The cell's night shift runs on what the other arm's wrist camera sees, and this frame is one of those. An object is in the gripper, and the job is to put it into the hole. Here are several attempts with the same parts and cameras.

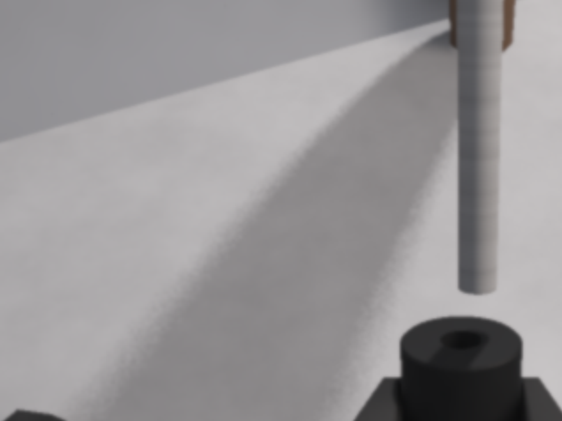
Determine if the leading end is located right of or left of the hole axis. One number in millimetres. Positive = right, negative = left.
+2.5
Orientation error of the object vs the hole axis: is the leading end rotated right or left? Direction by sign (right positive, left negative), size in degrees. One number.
0
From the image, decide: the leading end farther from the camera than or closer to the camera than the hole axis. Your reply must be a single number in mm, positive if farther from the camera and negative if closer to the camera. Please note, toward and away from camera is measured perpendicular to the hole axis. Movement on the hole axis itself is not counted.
+3.5

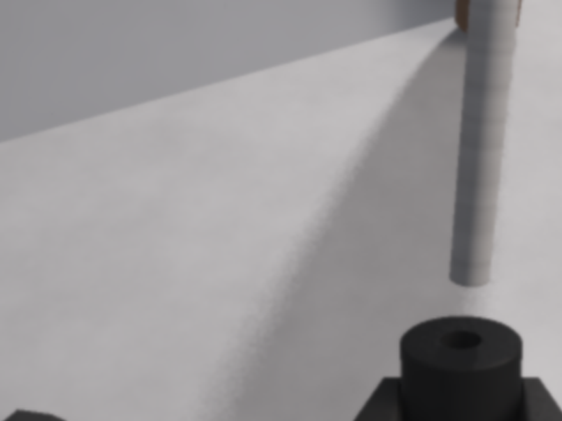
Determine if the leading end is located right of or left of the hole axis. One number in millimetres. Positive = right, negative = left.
+1.2
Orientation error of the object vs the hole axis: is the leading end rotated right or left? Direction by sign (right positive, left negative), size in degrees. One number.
-4
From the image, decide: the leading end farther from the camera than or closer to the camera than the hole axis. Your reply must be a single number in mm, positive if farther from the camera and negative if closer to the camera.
+0.2

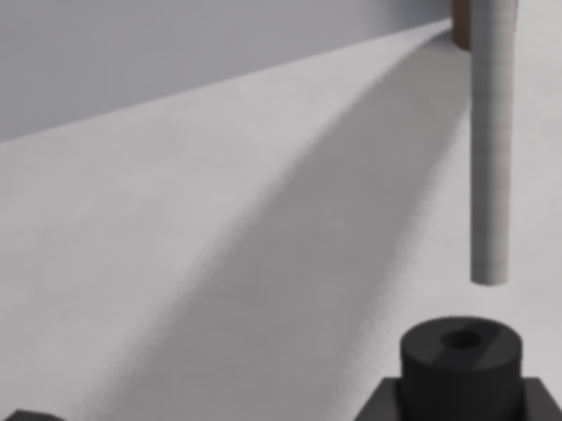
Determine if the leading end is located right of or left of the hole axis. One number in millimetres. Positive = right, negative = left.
+4.4
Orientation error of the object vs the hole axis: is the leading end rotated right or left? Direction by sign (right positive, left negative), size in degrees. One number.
0
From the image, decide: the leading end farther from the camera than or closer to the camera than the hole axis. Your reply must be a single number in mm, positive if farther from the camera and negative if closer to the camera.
+6.9
